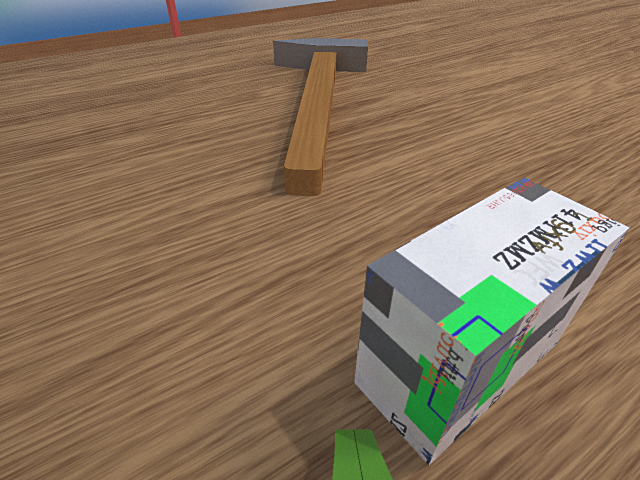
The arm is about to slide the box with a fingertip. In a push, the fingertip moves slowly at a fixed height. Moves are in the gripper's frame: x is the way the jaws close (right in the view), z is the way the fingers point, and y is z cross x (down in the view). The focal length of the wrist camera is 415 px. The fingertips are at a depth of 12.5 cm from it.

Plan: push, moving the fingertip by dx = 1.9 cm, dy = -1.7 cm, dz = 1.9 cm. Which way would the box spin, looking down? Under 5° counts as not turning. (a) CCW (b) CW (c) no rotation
b
